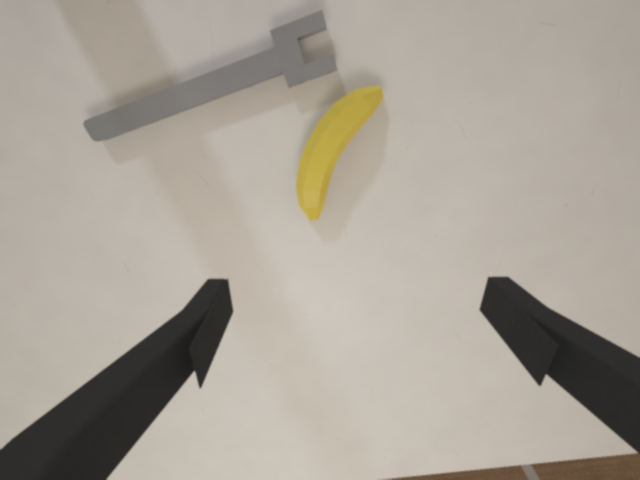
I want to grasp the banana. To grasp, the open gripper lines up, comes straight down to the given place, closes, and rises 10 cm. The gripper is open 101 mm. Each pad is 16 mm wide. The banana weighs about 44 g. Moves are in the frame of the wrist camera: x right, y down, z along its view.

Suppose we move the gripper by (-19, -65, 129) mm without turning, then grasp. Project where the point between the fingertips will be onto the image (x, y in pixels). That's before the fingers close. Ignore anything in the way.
(315, 188)

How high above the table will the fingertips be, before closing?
9 mm

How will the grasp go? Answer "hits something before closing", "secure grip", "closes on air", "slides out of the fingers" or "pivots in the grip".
secure grip
